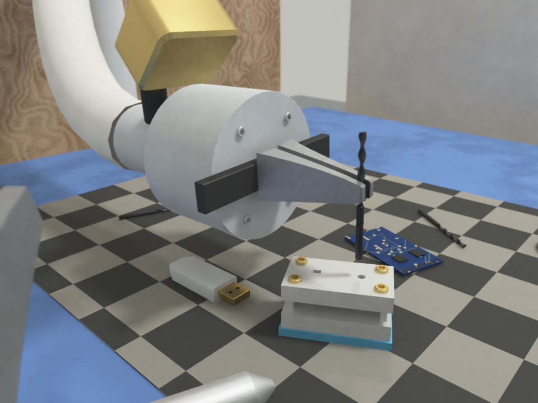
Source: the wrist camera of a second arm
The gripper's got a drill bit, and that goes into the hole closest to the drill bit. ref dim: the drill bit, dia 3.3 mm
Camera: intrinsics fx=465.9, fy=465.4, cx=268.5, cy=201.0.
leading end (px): [358, 259]
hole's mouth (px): [361, 276]
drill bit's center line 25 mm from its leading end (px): [360, 209]
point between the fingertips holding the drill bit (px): [367, 191]
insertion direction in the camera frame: [0.01, 0.93, 0.37]
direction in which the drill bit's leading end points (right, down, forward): [0.05, 0.92, 0.39]
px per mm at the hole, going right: 2.2
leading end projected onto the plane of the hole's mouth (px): [357, 275]
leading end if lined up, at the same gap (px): [362, 260]
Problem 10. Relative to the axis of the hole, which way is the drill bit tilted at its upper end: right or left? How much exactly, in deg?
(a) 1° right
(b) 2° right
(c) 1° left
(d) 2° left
d
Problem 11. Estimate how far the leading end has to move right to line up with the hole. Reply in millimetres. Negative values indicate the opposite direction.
2
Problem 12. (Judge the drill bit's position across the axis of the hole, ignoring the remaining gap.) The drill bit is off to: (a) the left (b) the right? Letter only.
a
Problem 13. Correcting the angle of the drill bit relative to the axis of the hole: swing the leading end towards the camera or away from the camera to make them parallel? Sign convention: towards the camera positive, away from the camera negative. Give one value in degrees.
2
